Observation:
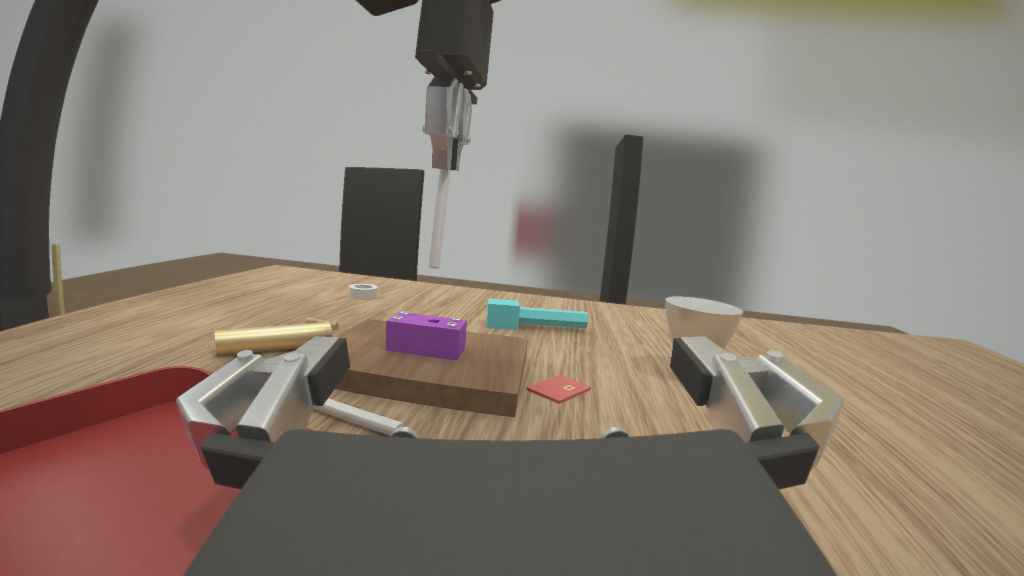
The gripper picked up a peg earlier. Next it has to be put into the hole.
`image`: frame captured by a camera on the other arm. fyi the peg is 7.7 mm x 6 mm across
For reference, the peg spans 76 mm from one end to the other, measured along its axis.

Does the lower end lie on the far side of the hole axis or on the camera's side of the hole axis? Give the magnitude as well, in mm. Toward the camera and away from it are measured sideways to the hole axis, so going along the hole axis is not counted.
Hard to tell from this view: somewhere between 3.0 mm to the camera's side and 8.0 mm to the far side. I'd look again from closer, or from another side.
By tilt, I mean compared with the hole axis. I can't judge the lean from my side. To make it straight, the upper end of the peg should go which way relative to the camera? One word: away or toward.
toward
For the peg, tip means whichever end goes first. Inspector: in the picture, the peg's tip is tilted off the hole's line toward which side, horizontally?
Left
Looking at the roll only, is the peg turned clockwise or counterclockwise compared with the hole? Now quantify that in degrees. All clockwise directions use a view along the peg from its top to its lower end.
Hard to tell from this view: probably between 10 degrees clockwise and 27 degrees counterclockwise. I'd look again from closer, or from another side.
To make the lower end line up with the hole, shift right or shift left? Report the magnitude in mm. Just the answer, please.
right, 1.8 mm
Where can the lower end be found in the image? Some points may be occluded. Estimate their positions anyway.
(434, 267)
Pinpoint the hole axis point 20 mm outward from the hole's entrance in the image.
(436, 288)
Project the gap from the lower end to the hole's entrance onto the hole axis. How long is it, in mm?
31.8 mm
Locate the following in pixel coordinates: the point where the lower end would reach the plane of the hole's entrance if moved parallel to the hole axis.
(431, 319)
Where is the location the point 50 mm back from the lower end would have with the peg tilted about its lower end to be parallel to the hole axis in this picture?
(441, 182)
